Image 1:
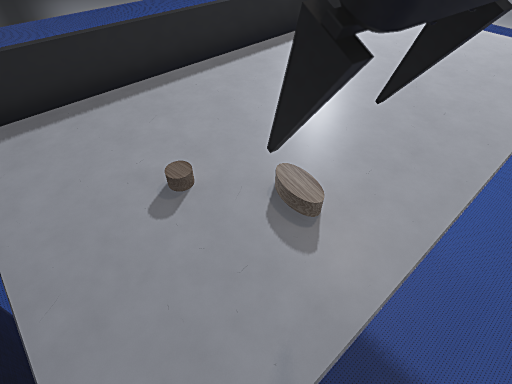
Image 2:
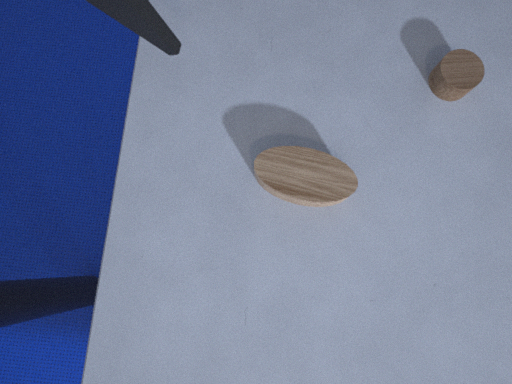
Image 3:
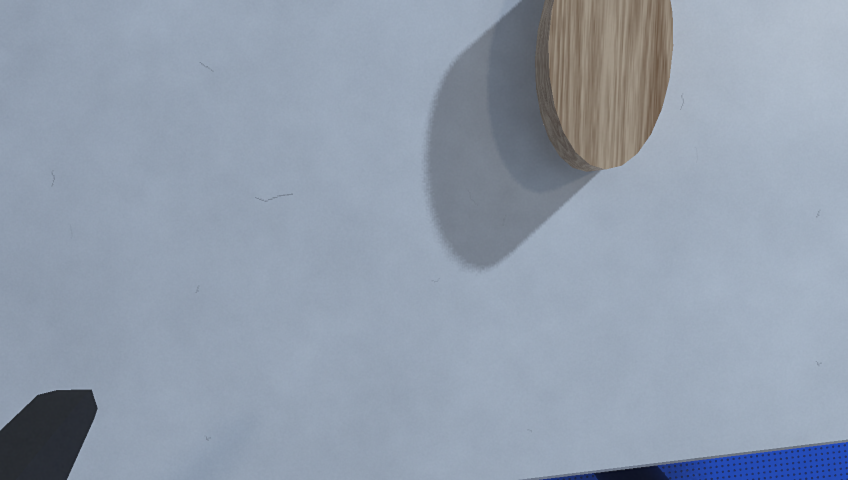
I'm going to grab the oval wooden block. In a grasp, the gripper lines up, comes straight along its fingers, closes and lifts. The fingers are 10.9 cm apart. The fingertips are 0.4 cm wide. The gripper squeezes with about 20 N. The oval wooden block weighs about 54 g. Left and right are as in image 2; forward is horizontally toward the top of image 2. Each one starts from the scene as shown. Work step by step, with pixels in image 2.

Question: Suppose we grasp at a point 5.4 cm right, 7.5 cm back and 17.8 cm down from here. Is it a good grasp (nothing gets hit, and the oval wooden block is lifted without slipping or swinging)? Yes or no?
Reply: Open fingertips: (278, 236) and (300, 121)
Their height above the table: 0.8 cm
Way in: clear.
The fingers overlap it by 2.3 cm from their tips.
Width at the pads: 4.3 cm
Once gripped, the pads press on it head-on.
Weight: about 54 g
Center of mass: (303, 177)
The pads can hold that.
Answer: Yes

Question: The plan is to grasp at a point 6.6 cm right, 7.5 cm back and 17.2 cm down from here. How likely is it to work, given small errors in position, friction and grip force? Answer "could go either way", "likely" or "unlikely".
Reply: Open fingertips: (291, 237) and (314, 119)
Their height above the table: 1.5 cm
Way in: clear.
The fingers overlap it by 1.6 cm from their tips.
Width at the pads: 4.5 cm
Once gripped, the pads press on it head-on.
Weight: about 54 g
Center of mass: (303, 177)
The pads can hold that.
Answer: likely

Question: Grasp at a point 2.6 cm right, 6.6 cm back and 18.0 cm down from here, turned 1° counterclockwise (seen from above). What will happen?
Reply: Open fingertips: (247, 227) and (268, 112)
Their height above the table: 0.7 cm
Way in: clear.
The fingers overlap it by 1.2 cm from their tips.
They meet a corner or a slope.
That's too steep for friction to hold.
Answer: It slips out as the fingers close.
